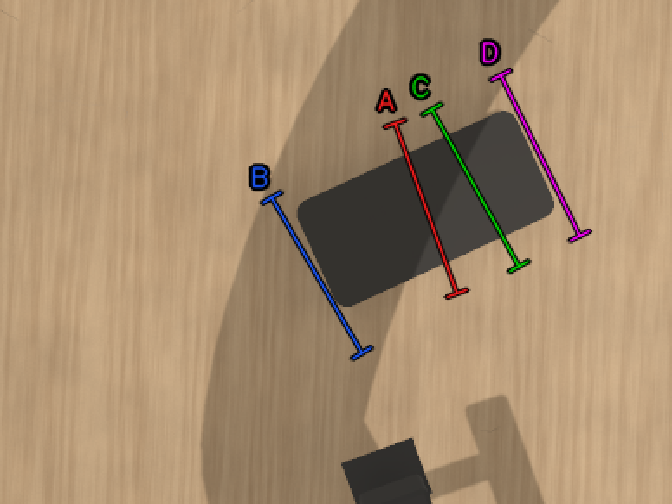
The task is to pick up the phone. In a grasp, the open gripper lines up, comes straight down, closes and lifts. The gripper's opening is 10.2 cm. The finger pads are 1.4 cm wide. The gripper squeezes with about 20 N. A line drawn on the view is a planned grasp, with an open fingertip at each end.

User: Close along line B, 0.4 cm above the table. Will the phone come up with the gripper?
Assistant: No.
